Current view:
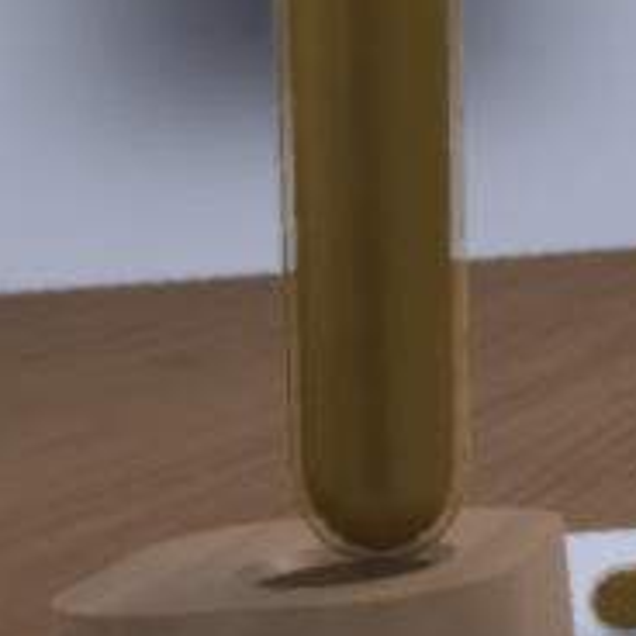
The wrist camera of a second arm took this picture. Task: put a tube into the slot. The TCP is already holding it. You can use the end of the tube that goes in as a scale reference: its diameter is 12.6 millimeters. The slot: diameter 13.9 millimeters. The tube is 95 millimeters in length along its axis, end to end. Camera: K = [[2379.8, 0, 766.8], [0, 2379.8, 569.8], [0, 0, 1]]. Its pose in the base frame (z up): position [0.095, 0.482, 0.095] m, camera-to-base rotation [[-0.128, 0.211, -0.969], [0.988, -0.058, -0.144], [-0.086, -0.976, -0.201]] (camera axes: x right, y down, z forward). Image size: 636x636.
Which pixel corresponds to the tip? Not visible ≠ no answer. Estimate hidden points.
(381,559)
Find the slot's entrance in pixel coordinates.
(344,563)
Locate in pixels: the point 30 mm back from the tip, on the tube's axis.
(371,128)
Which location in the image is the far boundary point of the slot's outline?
(343,546)
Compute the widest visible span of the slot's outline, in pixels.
196 px
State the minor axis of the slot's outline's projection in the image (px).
35 px
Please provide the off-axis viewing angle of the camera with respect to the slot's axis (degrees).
80 degrees
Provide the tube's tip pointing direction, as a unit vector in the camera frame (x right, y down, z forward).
[-0.01, 0.98, 0.18]
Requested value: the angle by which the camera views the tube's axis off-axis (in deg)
80 degrees
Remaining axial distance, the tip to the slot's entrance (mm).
0.4 mm
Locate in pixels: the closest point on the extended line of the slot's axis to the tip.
(344,557)
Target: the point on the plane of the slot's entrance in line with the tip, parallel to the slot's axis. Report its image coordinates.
(381,565)
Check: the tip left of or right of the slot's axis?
right
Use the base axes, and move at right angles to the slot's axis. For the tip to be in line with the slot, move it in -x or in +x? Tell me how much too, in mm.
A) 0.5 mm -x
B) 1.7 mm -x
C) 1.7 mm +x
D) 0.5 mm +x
B
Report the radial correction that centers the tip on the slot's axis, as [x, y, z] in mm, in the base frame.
[-1.7, -3.2, 0.0]
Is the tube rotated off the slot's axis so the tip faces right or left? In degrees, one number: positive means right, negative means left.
-6
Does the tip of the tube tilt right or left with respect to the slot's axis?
left
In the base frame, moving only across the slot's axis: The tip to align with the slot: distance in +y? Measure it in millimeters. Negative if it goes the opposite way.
-3.2
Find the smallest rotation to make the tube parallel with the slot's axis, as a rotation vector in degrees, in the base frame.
[5, 2, 0]
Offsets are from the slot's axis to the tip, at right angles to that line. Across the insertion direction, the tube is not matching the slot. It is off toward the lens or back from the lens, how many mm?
Toward the lens, 2.6 mm.
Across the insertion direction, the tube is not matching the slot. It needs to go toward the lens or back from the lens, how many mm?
Back from the lens, 2.6 mm.
